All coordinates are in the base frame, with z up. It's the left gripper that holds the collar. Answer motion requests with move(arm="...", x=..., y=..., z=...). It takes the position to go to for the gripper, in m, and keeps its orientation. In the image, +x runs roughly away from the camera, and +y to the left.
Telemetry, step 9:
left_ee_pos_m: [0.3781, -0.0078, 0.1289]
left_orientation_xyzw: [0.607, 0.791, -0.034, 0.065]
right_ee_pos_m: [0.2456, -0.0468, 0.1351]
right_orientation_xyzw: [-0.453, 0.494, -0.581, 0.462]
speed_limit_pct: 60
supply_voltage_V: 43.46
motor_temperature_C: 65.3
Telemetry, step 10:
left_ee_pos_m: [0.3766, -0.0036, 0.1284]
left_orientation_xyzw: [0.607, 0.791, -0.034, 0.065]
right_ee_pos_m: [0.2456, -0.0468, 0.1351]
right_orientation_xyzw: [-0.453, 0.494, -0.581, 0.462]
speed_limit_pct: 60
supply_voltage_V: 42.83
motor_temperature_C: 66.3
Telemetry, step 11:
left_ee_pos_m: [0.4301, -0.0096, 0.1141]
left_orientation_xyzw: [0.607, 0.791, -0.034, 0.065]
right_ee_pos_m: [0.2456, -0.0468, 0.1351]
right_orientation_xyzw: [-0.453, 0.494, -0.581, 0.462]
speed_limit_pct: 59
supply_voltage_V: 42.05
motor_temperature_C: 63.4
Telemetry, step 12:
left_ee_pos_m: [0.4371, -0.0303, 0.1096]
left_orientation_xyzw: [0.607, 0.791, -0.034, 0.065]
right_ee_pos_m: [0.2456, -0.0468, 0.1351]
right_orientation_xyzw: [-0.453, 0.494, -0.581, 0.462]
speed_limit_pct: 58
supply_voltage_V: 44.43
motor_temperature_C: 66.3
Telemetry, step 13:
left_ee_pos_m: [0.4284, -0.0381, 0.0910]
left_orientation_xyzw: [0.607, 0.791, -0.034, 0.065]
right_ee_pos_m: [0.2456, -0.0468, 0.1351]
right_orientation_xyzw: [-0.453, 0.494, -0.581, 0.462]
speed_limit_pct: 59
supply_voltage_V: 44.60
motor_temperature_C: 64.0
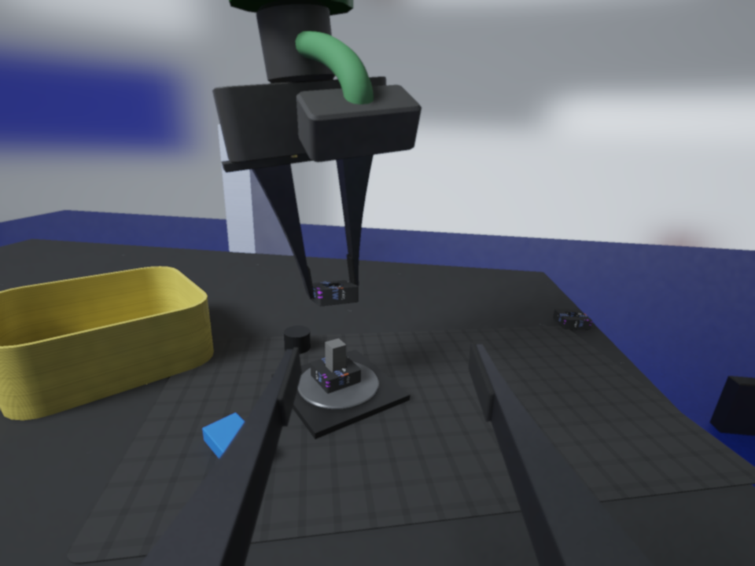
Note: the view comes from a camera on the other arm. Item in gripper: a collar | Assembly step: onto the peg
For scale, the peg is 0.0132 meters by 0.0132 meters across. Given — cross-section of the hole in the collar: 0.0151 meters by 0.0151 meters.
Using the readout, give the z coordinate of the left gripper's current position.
0.0910

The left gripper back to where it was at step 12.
move(arm="left", x=0.4371, y=-0.0303, z=0.1096)

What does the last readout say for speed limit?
59%

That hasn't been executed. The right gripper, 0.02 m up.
move(arm="right", x=0.2456, y=-0.0468, z=0.1551)
